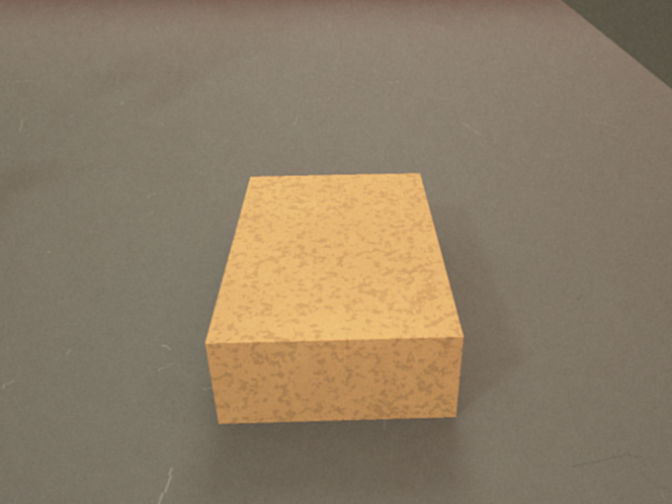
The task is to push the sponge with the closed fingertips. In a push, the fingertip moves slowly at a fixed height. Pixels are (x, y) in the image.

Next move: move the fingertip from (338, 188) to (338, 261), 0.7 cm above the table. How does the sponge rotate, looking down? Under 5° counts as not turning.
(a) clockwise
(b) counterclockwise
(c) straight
c
